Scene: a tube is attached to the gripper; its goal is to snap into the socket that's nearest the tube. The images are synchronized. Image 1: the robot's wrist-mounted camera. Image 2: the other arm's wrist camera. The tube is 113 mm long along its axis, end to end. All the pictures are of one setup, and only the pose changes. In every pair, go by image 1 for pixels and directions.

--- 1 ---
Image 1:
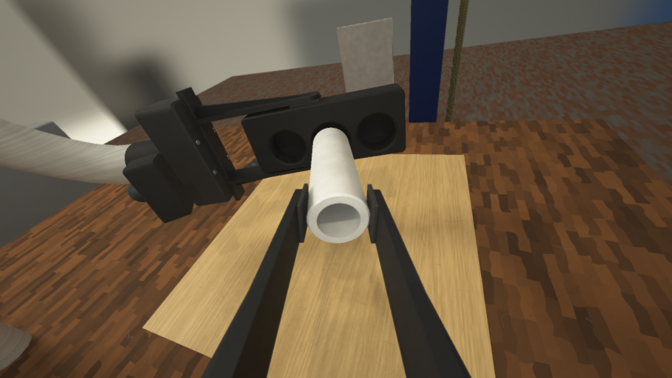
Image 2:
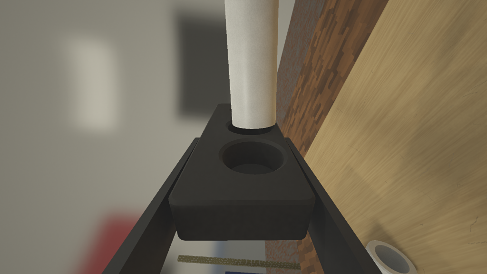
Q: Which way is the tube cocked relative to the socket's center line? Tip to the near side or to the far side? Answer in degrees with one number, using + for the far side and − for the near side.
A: 4
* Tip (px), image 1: (330, 145)
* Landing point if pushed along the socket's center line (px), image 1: (331, 144)
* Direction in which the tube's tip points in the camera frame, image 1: [-0.06, -0.52, 0.85]
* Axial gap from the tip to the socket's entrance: 2 mm

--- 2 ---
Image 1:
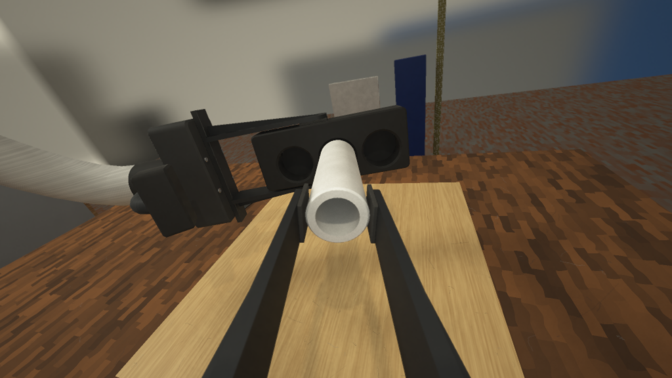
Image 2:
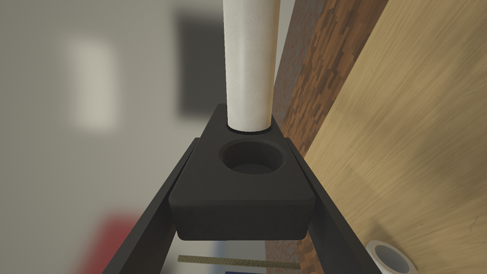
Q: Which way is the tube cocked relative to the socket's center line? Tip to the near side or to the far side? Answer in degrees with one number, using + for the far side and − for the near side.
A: 0
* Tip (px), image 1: (337, 157)
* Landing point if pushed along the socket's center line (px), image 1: (337, 157)
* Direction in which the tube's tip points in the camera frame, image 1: [0.01, -0.41, 0.91]
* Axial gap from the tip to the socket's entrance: 2 mm

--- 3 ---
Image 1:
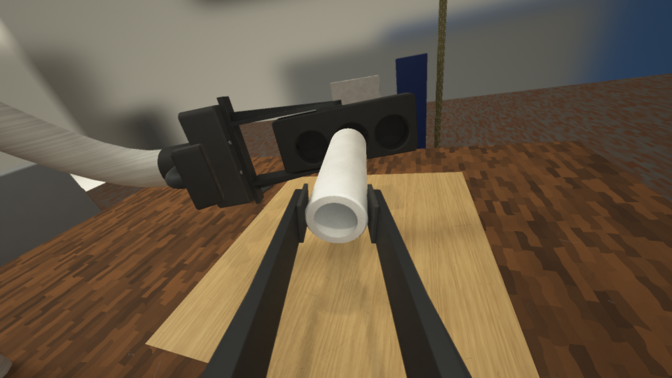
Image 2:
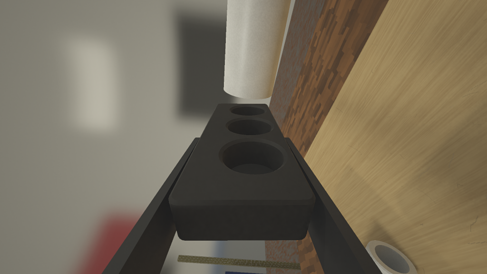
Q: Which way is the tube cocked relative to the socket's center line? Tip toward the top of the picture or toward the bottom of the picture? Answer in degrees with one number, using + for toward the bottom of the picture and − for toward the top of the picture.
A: -7
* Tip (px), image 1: (348, 146)
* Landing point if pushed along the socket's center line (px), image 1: (347, 140)
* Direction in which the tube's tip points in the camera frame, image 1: [0.10, -0.51, 0.85]
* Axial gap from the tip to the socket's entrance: 28 mm
